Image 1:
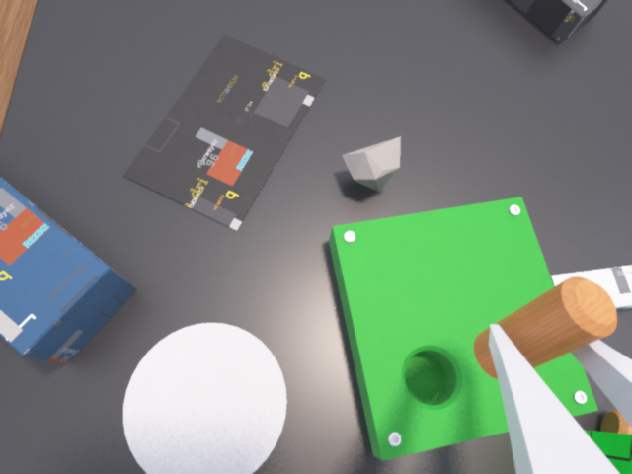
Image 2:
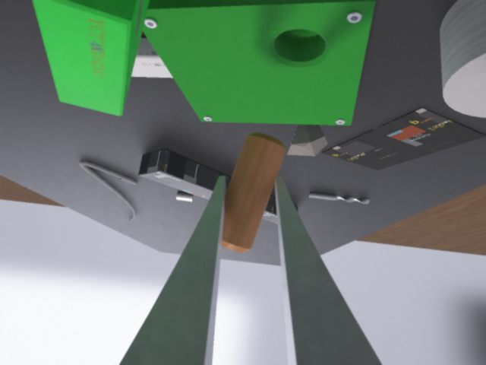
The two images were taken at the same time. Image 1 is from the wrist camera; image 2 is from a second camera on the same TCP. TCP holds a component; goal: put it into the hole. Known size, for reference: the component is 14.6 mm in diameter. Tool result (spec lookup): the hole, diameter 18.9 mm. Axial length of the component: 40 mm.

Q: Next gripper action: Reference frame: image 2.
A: Swing the component's back end 14.0° right and 12.0° toward the camera, pivoting on its tip. Move the component 8.0 mm right and 3.4 mm toward the camera. Then push it straight in.
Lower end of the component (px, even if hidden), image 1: (492, 356)
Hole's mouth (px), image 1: (431, 376)
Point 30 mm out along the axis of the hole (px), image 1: (461, 371)
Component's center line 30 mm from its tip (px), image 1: (565, 317)
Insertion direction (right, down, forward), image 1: [-0.09, 0.34, 0.94]
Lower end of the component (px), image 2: (268, 138)
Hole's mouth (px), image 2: (299, 49)
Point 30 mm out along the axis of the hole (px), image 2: (292, 124)
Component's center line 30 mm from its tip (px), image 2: (238, 220)
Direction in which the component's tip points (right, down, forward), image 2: [0.34, -0.94, 0.07]
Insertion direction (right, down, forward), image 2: [0.11, -0.95, 0.30]
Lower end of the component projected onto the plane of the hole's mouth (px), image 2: (276, 54)
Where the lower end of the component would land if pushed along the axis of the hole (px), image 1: (452, 365)

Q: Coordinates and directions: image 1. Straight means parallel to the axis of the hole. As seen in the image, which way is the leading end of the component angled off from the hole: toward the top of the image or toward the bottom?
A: bottom
